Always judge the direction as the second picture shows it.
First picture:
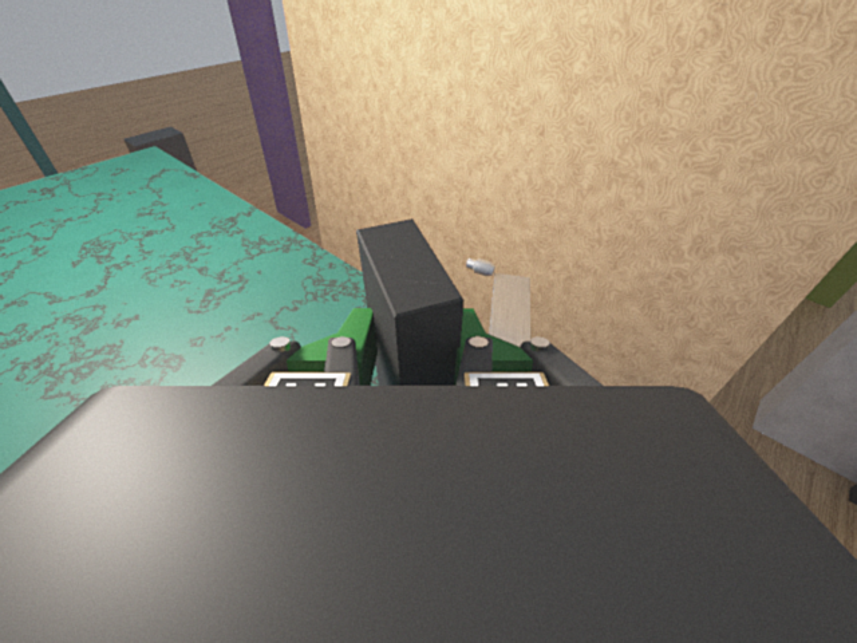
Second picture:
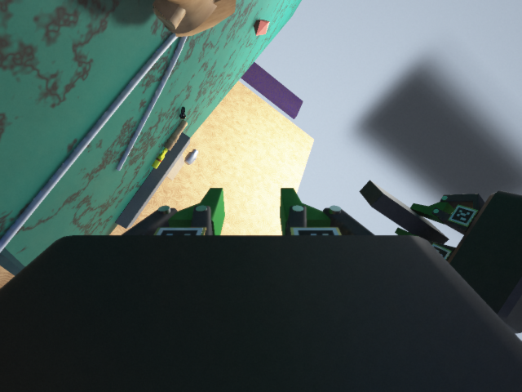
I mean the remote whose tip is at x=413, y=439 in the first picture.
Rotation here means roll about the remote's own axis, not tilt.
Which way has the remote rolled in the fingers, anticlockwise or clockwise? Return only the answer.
clockwise
